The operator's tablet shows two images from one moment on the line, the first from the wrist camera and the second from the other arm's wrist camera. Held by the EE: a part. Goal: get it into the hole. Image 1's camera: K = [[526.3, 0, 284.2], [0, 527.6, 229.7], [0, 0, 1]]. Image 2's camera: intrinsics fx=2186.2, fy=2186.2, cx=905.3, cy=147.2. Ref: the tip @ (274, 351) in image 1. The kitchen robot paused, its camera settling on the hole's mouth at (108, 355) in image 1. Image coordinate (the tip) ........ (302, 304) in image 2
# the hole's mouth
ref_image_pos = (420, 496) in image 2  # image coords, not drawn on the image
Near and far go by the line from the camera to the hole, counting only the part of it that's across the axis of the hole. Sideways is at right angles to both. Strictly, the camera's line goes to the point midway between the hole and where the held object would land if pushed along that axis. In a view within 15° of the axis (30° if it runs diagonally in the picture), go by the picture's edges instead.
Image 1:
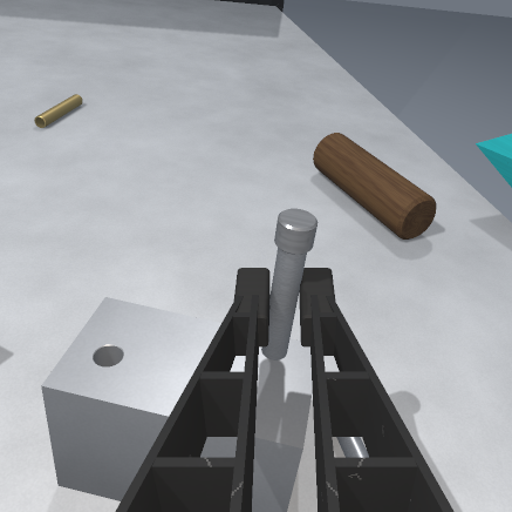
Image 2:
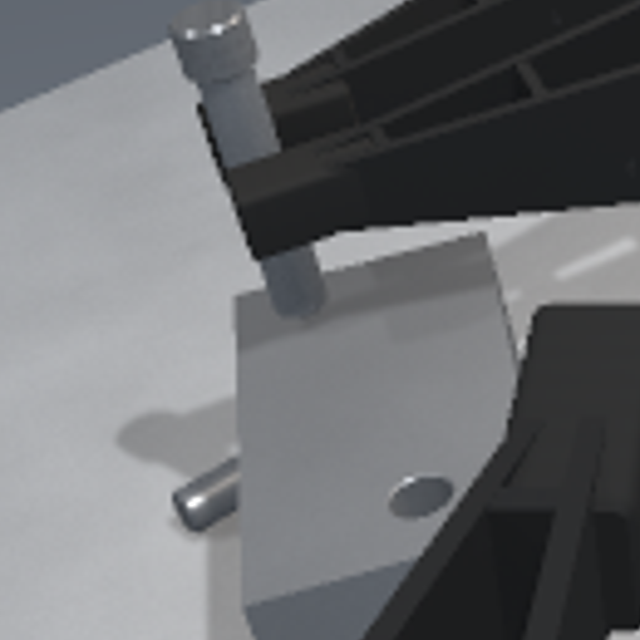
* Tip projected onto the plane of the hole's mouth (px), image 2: (309, 325)
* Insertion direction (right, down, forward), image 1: [-0.14, 0.83, 0.54]
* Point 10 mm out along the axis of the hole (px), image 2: (399, 429)
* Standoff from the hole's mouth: 3.3 mm
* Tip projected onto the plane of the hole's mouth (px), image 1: (272, 360)
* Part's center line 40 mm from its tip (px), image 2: (213, 38)

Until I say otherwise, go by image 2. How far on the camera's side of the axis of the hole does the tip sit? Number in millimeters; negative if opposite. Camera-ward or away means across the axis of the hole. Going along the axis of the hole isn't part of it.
-43.2

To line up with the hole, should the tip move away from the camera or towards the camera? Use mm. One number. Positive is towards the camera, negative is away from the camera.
+43.2

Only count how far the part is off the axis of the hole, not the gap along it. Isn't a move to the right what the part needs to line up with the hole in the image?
Yes

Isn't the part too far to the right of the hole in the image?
No
